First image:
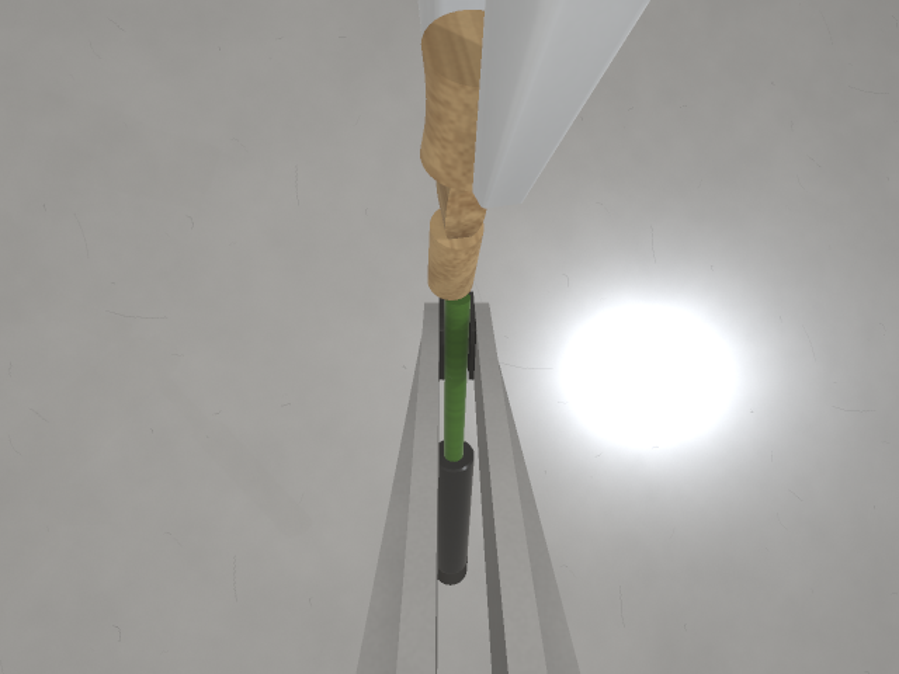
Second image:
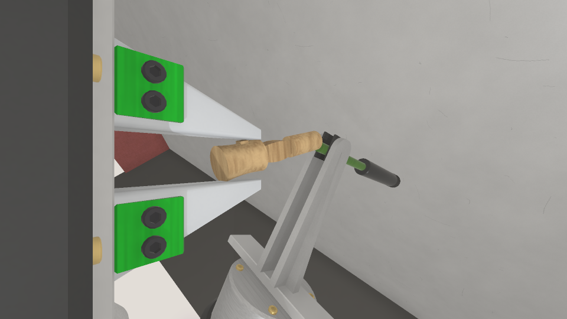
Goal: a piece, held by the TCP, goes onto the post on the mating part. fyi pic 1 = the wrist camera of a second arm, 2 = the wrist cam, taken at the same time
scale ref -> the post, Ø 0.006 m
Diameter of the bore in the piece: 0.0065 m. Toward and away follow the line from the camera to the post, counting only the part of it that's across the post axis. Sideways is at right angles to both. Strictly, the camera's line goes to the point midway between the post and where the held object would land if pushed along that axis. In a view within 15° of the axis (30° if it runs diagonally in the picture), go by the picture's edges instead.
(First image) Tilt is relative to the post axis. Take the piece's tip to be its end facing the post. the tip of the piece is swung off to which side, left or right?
left

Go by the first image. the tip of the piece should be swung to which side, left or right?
right

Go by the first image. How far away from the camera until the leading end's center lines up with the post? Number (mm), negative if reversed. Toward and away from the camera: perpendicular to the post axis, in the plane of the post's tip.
-2

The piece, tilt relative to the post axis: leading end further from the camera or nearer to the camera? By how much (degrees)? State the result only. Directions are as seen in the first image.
Further, 25°
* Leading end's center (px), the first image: [450, 280]
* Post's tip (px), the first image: [457, 297]
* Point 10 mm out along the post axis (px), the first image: [458, 260]
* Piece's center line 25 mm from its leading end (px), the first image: [458, 212]
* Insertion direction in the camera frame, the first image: [-0.01, 0.76, 0.64]
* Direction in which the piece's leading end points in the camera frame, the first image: [-0.06, 0.41, 0.91]
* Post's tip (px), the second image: [318, 146]
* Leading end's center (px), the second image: [315, 140]
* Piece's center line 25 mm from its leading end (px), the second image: [282, 148]
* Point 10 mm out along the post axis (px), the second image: [308, 141]
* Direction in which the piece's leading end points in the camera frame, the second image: [0.73, -0.22, 0.65]
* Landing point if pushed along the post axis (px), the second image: [318, 141]
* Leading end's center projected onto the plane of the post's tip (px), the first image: [450, 291]

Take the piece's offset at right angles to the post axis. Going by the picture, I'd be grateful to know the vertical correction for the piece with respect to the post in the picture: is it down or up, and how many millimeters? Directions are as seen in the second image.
Down, 2 mm

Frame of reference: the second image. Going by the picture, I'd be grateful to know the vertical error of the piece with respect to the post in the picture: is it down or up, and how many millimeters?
Up, 2 mm
